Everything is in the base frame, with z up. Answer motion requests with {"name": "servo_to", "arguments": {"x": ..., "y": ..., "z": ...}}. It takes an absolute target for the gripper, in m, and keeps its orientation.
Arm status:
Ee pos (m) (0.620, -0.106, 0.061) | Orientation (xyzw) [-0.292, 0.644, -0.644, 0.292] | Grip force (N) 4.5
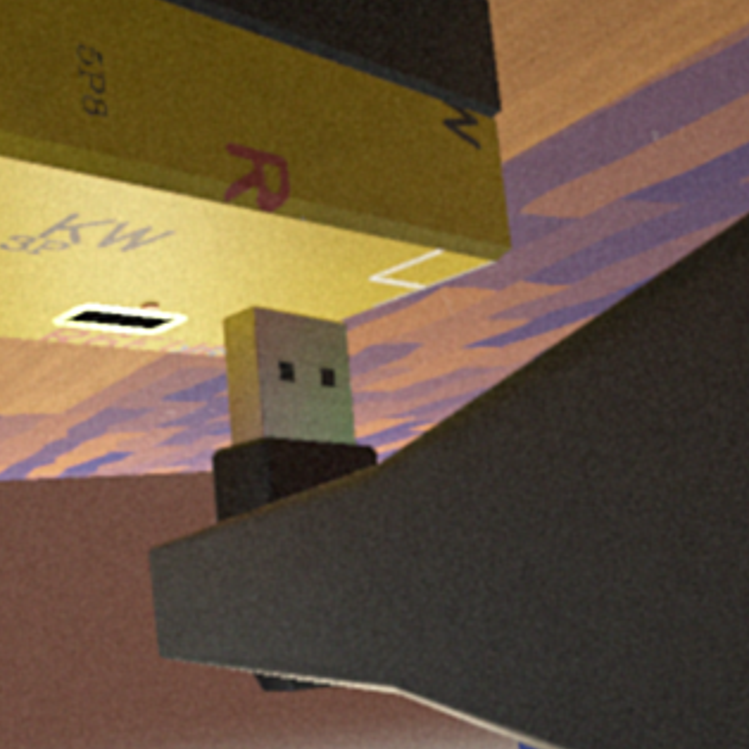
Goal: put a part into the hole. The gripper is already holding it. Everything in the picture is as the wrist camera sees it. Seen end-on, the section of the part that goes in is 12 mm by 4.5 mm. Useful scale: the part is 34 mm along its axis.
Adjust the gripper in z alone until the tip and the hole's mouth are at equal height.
{"name": "servo_to", "arguments": {"x": 0.620, "y": -0.106, "z": 0.054}}

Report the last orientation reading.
[-0.292, 0.644, -0.644, 0.292]
